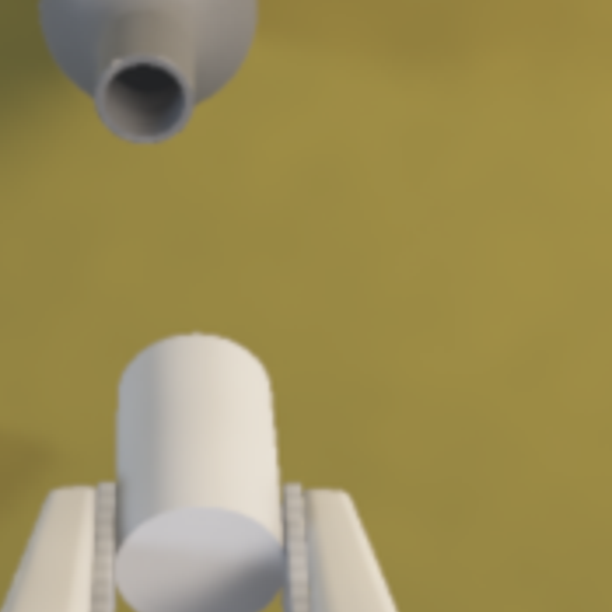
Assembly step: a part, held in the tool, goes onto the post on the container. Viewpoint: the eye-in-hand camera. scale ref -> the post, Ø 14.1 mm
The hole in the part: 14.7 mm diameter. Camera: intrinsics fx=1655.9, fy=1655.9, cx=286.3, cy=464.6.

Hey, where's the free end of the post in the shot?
(144, 100)
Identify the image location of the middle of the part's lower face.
(194, 394)
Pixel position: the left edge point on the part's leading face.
(118, 394)
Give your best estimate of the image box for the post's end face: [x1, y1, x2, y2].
[94, 54, 194, 144]
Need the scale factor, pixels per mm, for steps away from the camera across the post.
6.4
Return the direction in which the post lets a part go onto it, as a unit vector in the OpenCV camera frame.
[-0.04, -0.64, 0.76]
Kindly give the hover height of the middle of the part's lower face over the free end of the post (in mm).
56.2 mm
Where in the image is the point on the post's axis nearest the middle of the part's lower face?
(133, 332)
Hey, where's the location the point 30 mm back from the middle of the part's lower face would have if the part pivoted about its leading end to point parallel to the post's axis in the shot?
(194, 568)
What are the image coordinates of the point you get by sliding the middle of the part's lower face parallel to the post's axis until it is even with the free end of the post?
(194, 158)
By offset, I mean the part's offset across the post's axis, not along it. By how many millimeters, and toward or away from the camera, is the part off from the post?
8.9 mm away from the camera.
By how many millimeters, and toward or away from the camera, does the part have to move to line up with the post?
8.9 mm toward the camera.
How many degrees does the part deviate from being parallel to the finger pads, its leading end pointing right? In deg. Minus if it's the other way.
-1
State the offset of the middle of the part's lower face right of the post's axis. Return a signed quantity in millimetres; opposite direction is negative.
7.2
